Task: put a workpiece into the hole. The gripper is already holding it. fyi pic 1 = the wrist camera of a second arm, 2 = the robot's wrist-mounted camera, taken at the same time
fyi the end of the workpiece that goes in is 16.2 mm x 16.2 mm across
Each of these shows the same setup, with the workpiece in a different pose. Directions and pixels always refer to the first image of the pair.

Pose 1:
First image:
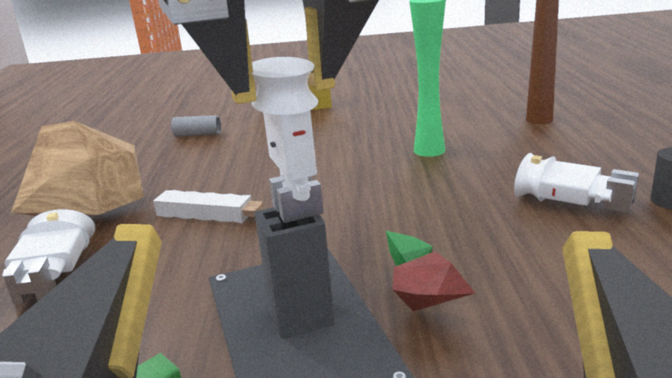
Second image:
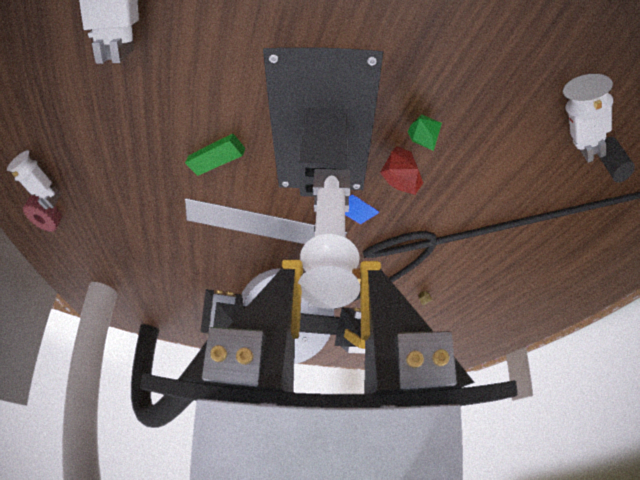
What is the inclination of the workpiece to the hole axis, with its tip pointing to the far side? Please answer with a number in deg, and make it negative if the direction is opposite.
-1
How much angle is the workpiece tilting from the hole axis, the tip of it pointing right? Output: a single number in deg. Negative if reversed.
0
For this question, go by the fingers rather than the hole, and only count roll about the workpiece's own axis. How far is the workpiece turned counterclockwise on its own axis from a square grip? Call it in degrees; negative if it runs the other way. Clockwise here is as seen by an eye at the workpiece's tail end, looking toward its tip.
0
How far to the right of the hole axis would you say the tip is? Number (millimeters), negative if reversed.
3.9
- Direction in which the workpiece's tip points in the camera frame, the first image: [0.09, 0.91, 0.41]

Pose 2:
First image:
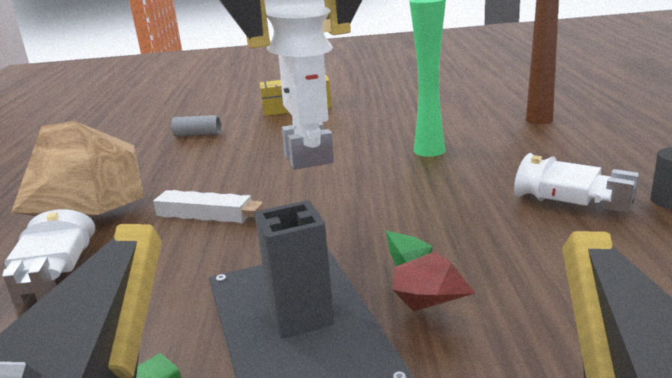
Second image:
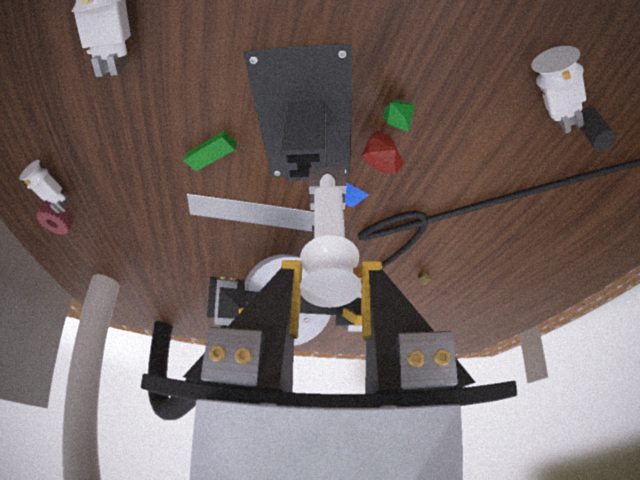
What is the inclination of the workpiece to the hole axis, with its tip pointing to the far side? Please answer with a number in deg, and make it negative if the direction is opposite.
-1
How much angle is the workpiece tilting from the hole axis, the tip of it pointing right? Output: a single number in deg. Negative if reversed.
-1
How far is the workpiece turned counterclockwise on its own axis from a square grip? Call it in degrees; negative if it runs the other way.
0
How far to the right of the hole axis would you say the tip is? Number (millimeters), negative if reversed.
10.4
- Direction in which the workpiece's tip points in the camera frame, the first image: [0.06, 0.91, 0.41]

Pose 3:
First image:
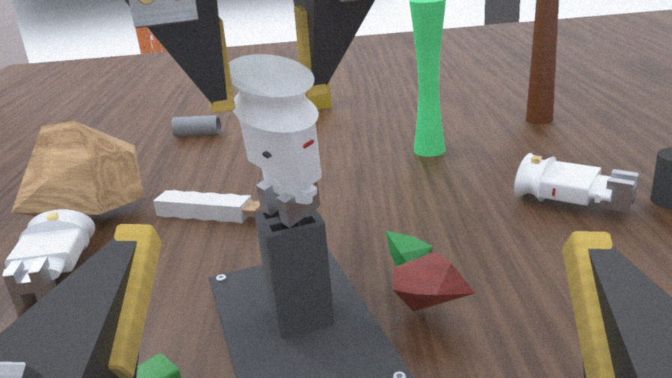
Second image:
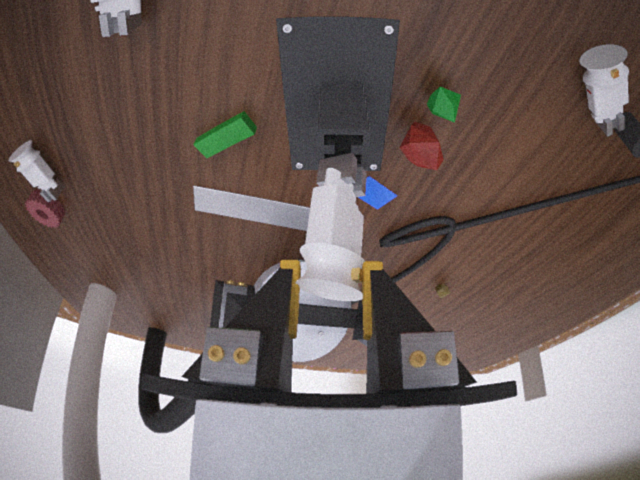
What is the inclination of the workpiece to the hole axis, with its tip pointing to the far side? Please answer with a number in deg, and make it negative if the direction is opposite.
14
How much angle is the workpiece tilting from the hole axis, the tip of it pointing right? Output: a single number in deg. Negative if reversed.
2
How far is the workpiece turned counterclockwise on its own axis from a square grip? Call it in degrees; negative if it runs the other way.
27
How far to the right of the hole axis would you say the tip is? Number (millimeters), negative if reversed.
1.2
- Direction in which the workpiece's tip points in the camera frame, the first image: [0.08, 0.77, 0.63]

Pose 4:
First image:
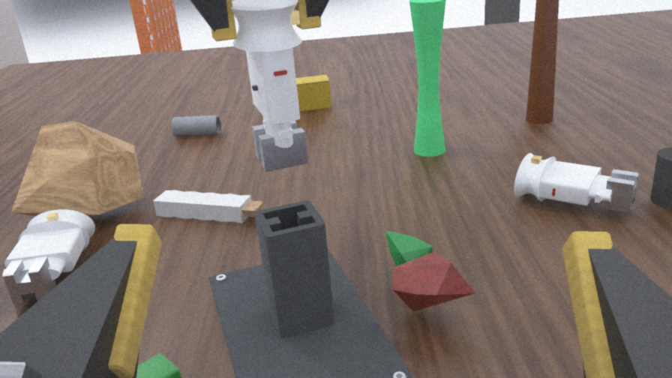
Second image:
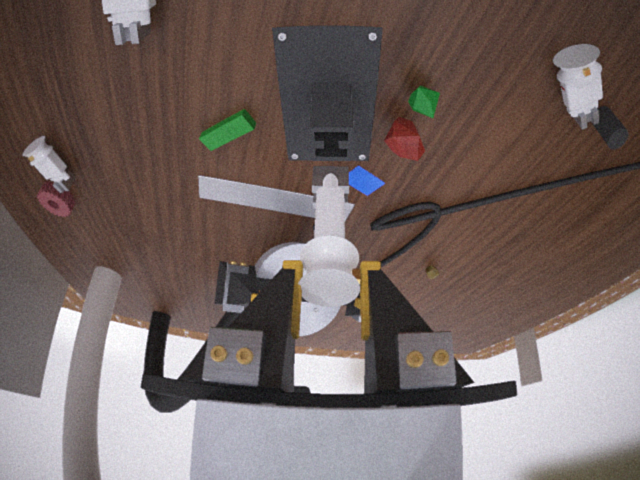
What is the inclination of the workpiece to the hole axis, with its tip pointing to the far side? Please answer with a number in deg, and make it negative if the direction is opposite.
0
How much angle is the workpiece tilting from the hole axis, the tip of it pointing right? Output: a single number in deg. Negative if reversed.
0
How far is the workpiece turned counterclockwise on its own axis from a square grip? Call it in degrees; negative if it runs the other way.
0
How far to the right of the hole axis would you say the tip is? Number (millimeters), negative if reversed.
0.0
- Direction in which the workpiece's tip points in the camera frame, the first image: [0.08, 0.90, 0.42]

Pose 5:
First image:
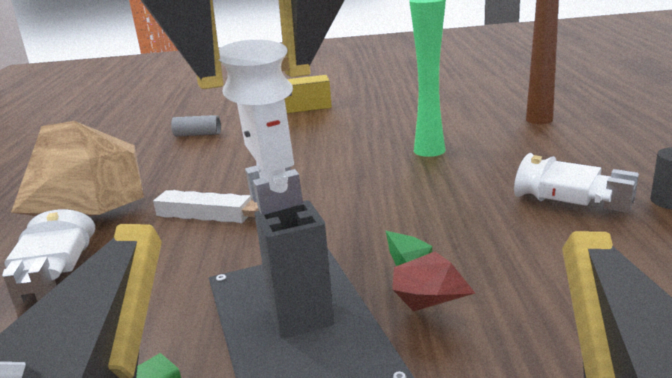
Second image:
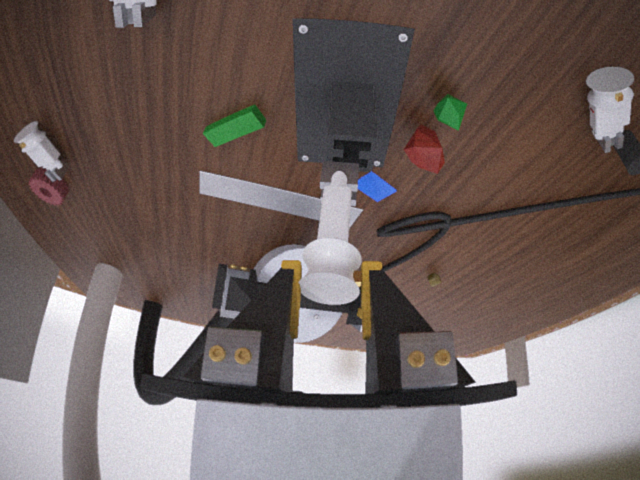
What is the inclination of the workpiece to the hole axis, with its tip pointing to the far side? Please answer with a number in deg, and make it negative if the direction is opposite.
3
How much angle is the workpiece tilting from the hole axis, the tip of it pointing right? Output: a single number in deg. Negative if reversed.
2
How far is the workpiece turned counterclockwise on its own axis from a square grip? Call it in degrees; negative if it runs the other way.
0
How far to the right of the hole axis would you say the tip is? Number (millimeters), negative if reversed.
-3.9
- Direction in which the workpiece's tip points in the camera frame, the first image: [0.10, 0.88, 0.47]

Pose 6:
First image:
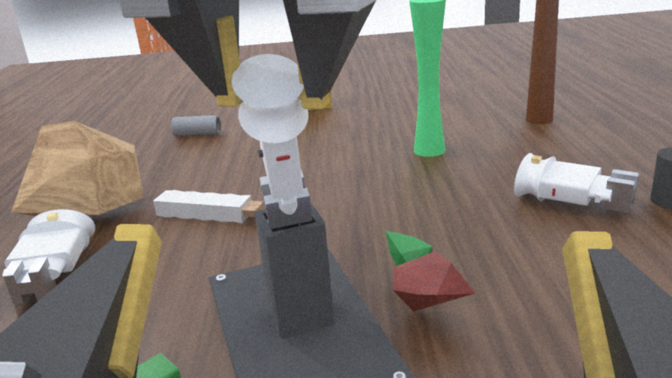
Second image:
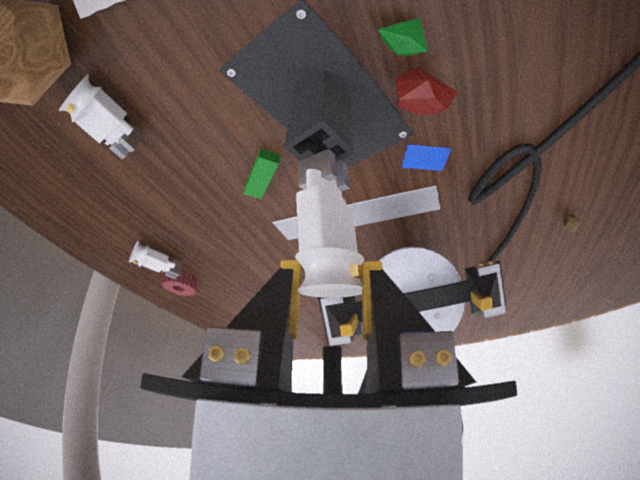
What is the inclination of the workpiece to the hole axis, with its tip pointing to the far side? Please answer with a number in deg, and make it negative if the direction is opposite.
15
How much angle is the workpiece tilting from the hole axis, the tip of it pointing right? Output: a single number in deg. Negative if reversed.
1
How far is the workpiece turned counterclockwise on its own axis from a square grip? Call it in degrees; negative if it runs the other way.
31
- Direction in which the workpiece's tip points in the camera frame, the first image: [0.06, 0.77, 0.64]
